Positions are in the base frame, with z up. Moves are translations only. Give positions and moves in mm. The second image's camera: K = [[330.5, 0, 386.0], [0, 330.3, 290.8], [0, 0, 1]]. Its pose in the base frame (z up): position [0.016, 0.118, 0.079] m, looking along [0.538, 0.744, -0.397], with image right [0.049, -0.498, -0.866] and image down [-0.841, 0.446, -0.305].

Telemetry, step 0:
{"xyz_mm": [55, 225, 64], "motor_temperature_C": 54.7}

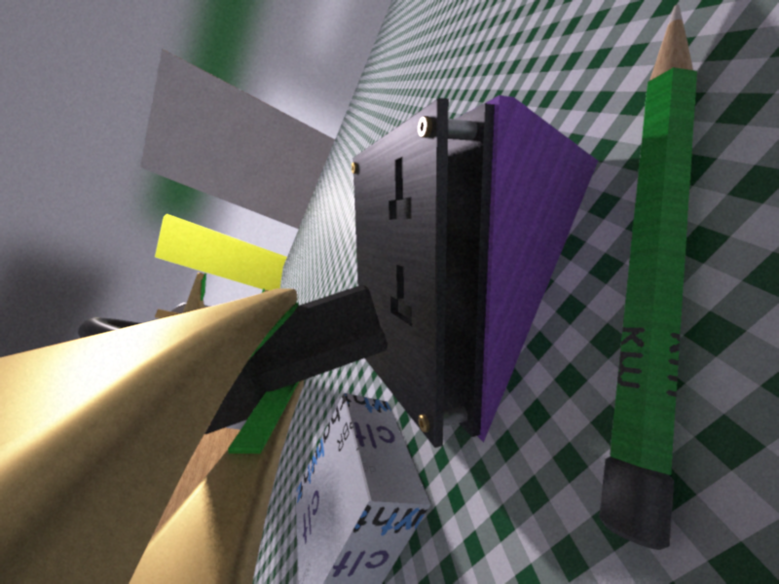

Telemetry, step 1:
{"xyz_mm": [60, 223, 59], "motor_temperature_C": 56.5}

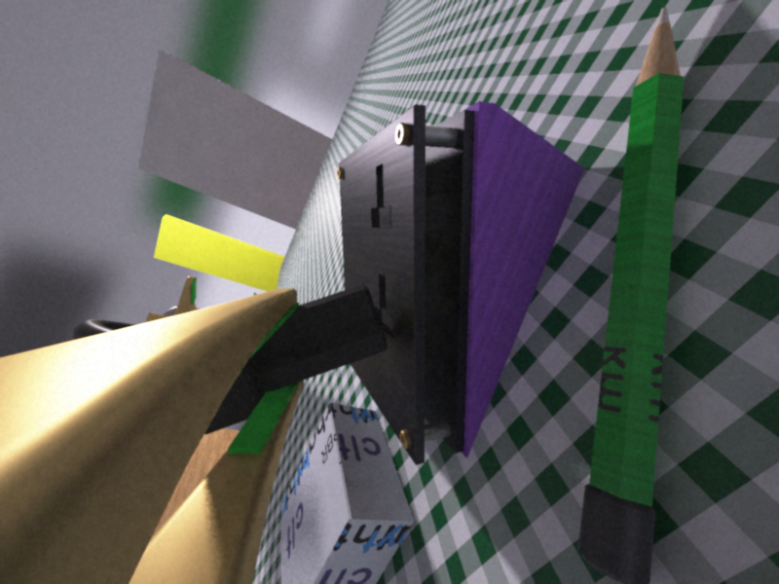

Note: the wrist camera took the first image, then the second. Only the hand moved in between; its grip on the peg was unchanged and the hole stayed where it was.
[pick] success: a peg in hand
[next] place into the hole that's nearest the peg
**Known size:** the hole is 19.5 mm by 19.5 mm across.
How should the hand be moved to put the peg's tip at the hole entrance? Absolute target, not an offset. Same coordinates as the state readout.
[65, 224, 56]

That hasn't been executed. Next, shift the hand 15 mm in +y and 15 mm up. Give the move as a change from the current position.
[0, 15, 15]
